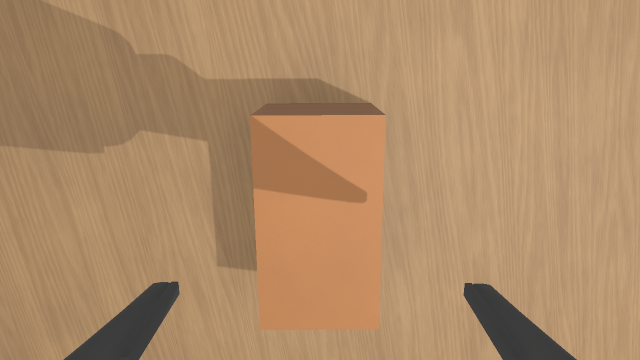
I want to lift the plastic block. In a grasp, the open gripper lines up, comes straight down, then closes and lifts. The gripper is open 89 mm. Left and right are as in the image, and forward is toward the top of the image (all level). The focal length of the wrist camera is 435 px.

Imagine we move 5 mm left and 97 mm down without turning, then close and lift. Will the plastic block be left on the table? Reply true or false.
false
